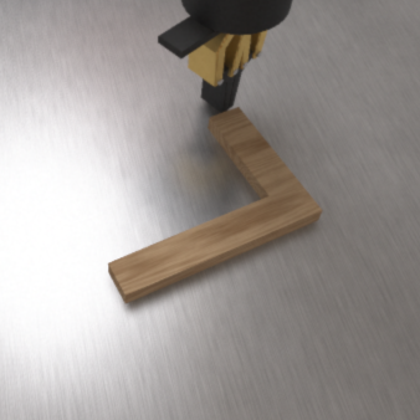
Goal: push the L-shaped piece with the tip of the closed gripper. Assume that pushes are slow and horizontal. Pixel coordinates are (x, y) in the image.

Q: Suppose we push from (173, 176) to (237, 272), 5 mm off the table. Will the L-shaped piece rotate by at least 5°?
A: Yes
